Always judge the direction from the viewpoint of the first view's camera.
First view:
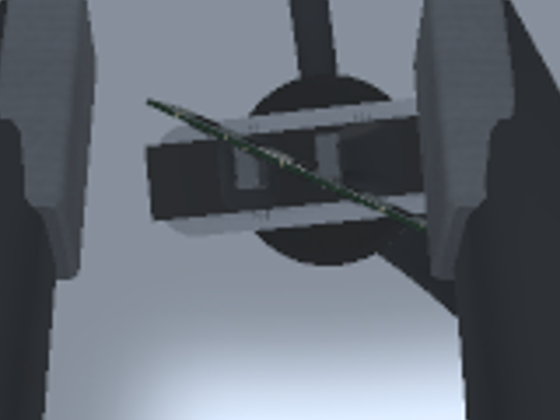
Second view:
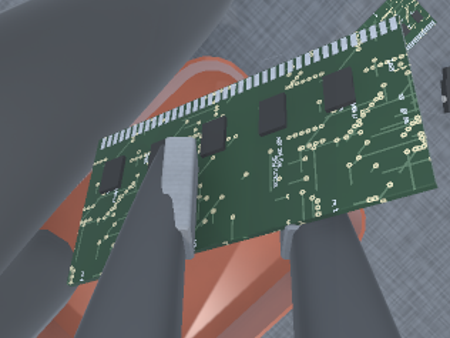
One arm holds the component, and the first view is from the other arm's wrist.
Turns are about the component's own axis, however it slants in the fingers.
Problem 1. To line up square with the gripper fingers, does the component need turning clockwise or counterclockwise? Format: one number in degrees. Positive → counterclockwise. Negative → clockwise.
+31
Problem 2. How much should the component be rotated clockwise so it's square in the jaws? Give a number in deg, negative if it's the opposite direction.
-31
